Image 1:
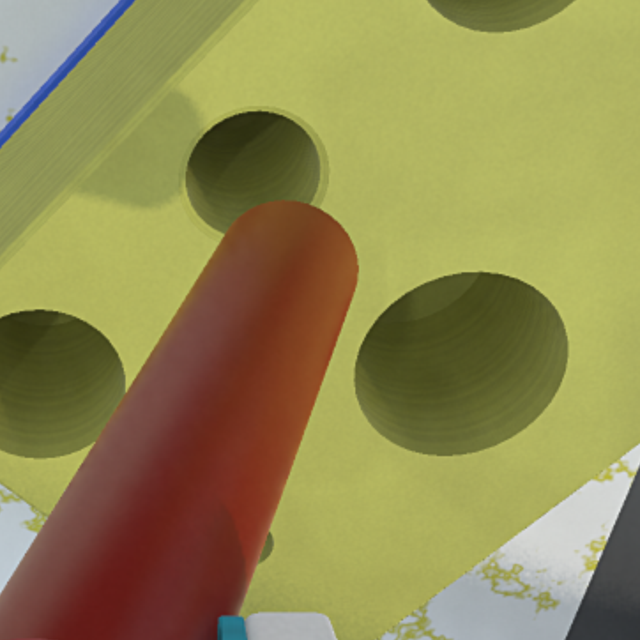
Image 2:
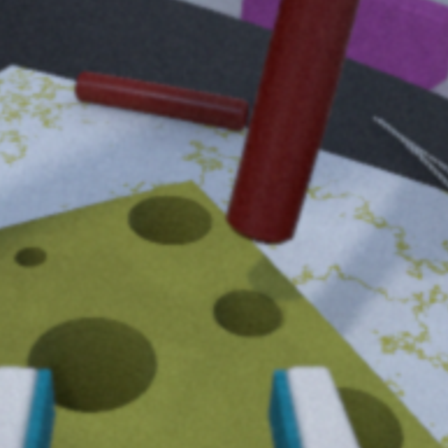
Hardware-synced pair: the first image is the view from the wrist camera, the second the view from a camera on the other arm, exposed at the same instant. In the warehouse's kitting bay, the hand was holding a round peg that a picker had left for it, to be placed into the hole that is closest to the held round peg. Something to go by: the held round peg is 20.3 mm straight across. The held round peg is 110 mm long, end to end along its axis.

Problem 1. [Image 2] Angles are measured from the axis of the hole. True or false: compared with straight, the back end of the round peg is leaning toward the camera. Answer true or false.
false

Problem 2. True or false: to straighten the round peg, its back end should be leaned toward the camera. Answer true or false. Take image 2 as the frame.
true

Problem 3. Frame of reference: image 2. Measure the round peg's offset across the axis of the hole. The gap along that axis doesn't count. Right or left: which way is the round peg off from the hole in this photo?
It's off to the left.

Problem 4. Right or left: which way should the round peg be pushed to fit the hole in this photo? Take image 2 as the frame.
It should be pushed to the right.

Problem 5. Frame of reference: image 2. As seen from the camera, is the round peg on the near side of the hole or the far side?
near

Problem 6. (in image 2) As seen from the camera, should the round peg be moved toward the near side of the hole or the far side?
far

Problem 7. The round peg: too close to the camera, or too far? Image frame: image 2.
Too close

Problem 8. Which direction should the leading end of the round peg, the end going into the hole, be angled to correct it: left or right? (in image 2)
right

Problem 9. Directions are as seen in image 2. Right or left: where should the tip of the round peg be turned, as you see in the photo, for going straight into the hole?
right

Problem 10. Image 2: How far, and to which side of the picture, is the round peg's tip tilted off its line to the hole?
7° to the left
